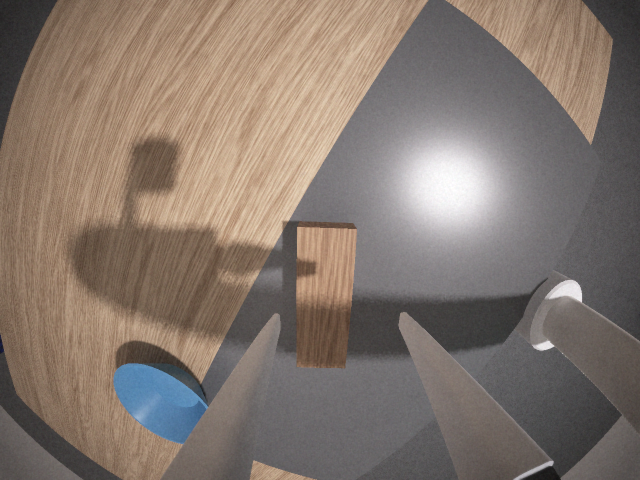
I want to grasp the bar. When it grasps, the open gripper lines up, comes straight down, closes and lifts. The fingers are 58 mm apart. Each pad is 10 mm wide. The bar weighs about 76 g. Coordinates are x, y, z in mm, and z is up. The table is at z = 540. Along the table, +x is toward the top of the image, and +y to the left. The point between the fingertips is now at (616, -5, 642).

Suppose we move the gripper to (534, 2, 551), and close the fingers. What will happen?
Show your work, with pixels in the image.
Open fingertips: (291, 349) and (355, 348)
Their height above the table: 11 mm
Way in: clear.
The fingers overlap it by 13 mm from their tips.
Width at the pads: 42 mm
Once gripped, the pads press on it head-on.
Weight: about 76 g
Center of mass: (323, 299), 50 mm horizontally from the middle of where it's gripped
The pads can hold that.
Answer: It's held firmly, and lifts cleanly.
